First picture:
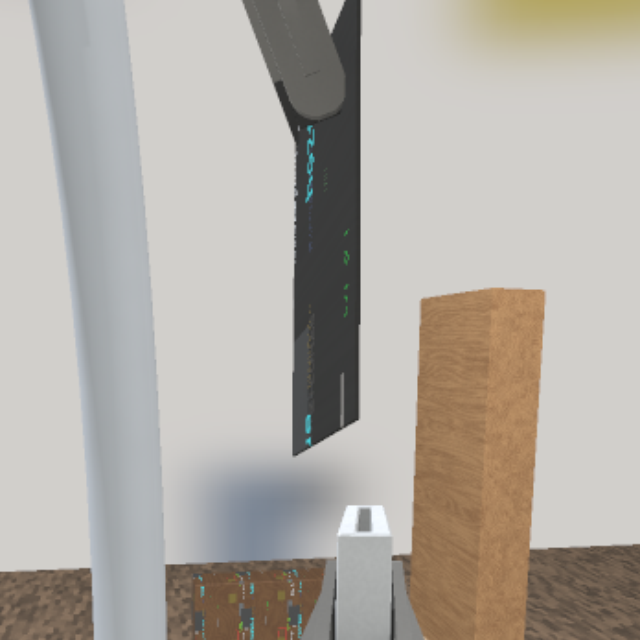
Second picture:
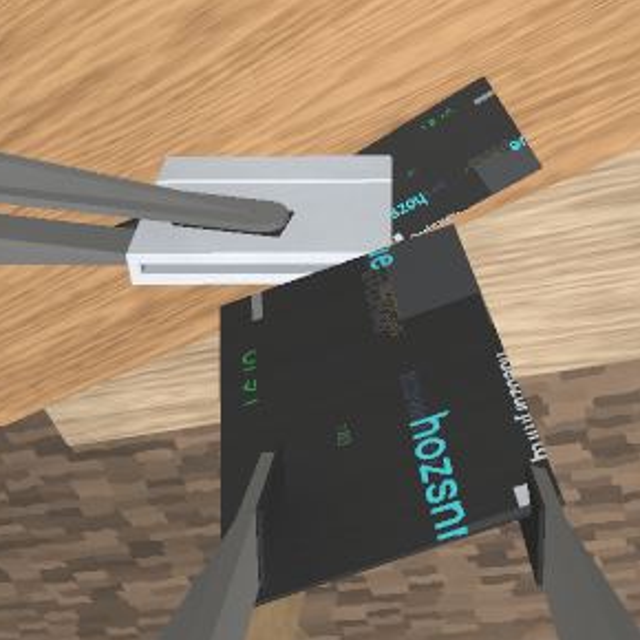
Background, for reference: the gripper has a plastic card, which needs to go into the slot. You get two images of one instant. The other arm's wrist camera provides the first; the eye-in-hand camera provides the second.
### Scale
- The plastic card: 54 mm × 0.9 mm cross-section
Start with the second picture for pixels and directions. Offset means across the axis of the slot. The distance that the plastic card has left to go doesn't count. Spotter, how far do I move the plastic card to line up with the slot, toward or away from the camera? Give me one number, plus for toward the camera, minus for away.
-13.2 mm

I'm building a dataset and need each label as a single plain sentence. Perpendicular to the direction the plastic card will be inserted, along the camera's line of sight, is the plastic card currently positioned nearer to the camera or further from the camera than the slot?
It is positioned nearer to the camera.

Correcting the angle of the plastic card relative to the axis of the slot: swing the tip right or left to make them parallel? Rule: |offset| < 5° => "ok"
Right

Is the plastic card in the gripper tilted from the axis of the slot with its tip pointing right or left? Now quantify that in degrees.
8° left

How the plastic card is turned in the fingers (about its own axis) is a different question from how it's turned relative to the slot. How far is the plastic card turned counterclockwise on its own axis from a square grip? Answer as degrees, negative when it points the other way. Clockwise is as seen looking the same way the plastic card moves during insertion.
17

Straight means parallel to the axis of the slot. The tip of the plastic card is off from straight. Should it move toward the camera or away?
toward

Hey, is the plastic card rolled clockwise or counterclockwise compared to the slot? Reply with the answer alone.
Counterclockwise

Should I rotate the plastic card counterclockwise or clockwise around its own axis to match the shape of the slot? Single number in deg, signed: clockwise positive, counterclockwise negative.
17
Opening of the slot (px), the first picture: (365, 516)
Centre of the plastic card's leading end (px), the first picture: (320, 440)
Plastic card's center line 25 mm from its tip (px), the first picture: (321, 325)
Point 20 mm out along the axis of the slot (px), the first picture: (367, 411)
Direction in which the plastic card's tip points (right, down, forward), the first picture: [0.00, 1.00, -0.08]
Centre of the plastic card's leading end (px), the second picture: (336, 266)
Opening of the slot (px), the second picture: (259, 269)
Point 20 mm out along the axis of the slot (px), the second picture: (249, 318)
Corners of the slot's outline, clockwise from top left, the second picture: (140, 265), (378, 264), (378, 273), (141, 274)
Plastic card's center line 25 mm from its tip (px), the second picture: (348, 330)
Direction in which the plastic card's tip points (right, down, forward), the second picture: [-0.14, -0.60, 0.79]
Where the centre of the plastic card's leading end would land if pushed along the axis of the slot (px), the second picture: (339, 232)
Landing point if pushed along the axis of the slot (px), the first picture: (319, 508)

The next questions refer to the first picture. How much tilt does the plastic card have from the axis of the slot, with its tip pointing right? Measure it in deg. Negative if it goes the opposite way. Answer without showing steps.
1
